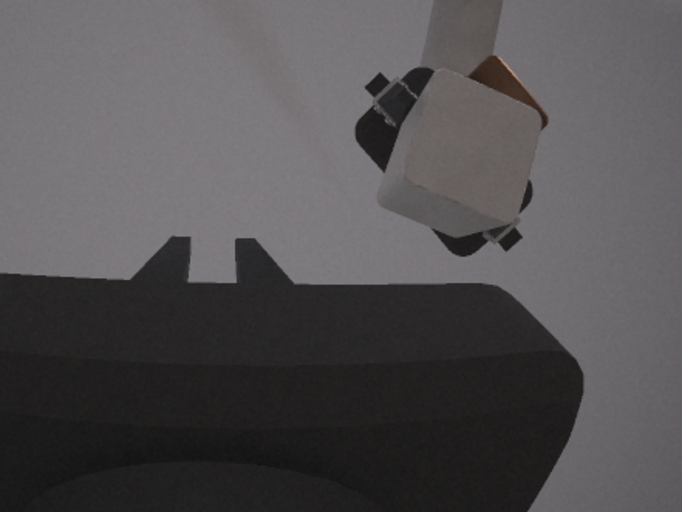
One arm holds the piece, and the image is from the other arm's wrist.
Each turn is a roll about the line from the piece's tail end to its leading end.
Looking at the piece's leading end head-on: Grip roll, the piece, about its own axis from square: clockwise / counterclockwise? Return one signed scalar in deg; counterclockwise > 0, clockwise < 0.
27.7
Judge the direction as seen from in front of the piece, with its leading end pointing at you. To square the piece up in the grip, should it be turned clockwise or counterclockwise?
clockwise
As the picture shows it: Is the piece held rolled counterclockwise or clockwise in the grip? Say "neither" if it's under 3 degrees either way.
counterclockwise
